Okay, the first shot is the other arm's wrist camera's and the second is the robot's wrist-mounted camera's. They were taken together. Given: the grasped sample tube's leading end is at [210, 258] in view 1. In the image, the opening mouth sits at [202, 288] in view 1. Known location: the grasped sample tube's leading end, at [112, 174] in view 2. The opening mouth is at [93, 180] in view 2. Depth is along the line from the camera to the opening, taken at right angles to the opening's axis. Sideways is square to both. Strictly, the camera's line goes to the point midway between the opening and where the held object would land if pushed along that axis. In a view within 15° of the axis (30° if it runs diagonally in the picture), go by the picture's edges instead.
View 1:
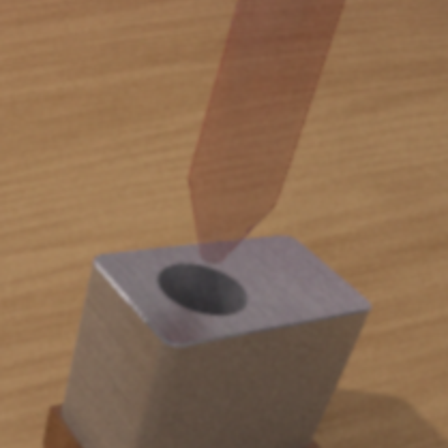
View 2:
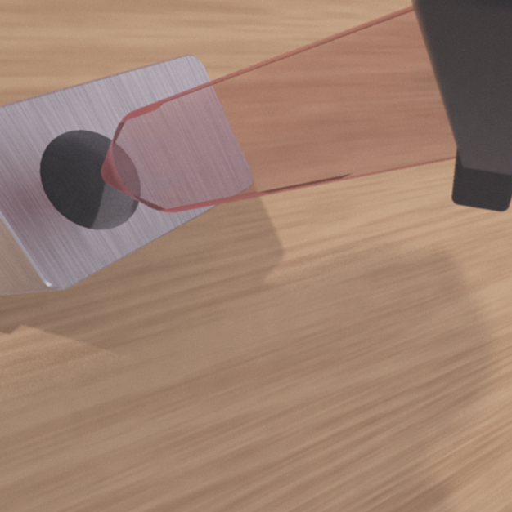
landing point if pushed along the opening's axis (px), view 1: [201, 288]
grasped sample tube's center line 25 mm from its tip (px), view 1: [236, 177]
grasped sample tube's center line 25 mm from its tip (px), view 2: [172, 158]
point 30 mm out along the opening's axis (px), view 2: [160, 161]
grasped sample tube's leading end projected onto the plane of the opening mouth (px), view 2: [92, 180]
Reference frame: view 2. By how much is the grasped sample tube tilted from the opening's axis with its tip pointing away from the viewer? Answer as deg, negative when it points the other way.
-0.3
